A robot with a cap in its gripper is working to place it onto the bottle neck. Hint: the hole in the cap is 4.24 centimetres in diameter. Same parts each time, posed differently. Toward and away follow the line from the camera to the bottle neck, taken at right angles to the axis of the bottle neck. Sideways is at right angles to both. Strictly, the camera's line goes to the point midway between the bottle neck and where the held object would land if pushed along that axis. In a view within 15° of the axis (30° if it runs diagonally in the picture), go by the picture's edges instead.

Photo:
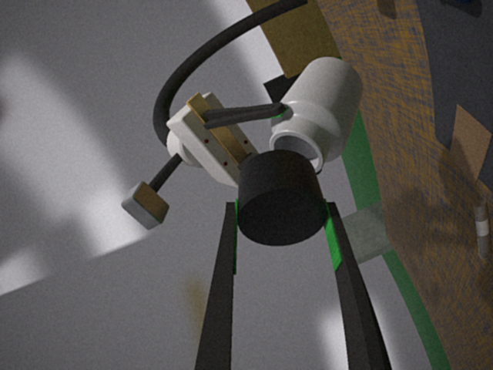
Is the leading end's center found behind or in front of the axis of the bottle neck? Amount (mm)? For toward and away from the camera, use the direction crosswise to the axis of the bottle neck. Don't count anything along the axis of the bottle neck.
8 mm in front

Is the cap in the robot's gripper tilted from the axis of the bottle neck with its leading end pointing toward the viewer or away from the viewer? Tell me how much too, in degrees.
22° away
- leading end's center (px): (277, 181)
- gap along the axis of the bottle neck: 32 mm

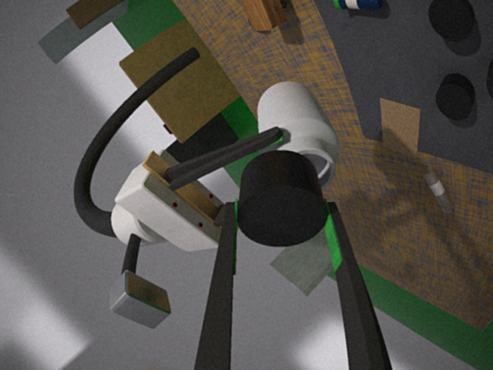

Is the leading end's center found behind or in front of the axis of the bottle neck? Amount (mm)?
10 mm in front

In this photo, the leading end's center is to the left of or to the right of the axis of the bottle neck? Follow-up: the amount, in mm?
18 mm left

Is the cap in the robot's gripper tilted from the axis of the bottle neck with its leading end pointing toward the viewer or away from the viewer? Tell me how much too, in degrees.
2° away
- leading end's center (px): (279, 182)
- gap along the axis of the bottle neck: 14 mm

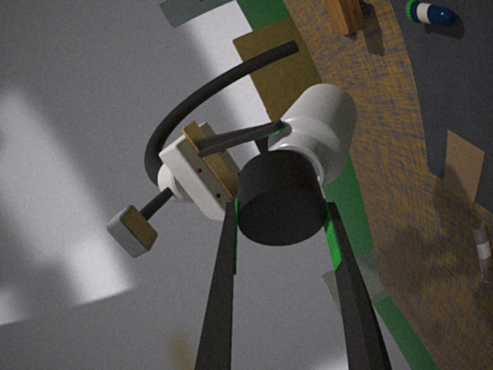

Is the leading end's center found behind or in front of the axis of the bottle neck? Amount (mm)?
4 mm in front

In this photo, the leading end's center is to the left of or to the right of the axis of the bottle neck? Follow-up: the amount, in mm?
6 mm left

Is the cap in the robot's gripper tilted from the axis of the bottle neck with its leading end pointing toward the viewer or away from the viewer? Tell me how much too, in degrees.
10° away
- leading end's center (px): (277, 181)
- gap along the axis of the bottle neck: 21 mm

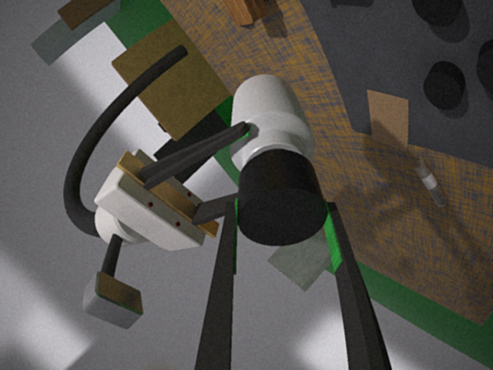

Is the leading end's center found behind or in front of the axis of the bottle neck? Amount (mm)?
0 mm

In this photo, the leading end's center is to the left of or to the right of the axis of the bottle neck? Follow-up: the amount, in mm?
0 mm

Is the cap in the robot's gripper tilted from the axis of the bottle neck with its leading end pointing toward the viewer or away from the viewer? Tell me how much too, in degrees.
0°
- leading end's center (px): (277, 181)
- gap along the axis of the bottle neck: 10 mm

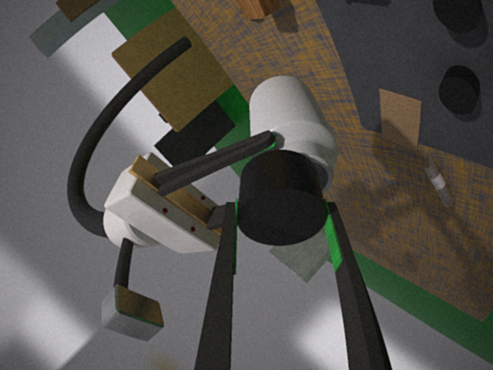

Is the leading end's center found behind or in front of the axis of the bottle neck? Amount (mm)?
6 mm in front

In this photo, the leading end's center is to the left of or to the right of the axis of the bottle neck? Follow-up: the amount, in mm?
13 mm left

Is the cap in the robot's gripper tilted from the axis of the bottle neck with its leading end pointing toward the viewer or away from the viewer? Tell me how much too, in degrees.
2° away
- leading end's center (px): (279, 180)
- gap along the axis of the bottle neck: 1 mm

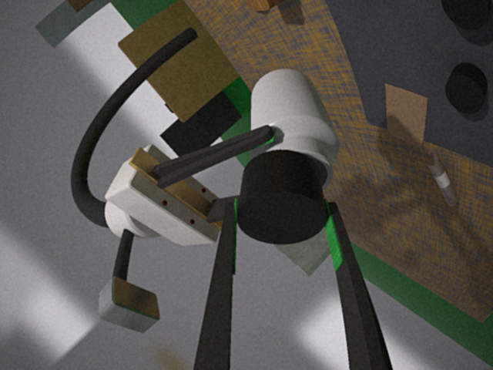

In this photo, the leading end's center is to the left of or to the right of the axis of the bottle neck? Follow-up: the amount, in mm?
11 mm left

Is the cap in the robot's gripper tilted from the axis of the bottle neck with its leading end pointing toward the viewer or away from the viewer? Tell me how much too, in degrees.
1° away
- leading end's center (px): (281, 179)
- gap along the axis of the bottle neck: 2 mm

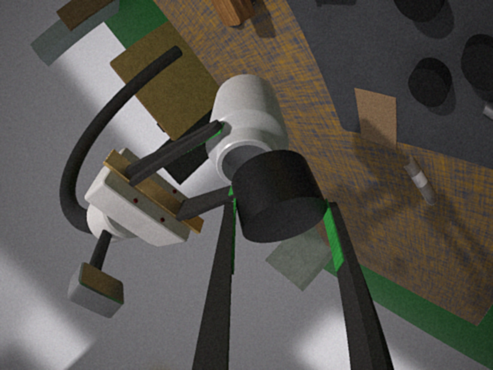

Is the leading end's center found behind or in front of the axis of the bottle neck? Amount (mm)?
4 mm in front

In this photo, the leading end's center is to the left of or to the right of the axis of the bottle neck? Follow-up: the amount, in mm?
14 mm right

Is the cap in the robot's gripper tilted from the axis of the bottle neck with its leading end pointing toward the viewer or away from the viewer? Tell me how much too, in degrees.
12° toward
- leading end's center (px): (270, 177)
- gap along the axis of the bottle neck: 17 mm

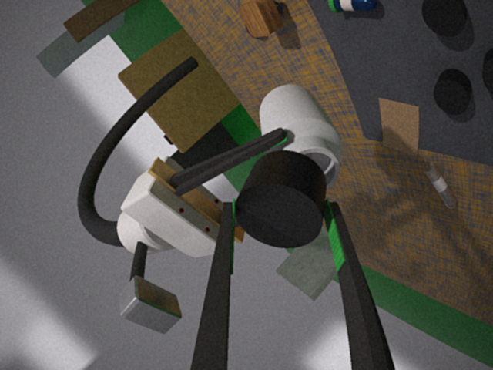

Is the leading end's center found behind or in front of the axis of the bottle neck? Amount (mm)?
11 mm in front

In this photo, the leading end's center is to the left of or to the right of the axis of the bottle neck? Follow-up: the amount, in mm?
16 mm left
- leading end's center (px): (288, 183)
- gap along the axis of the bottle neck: 17 mm
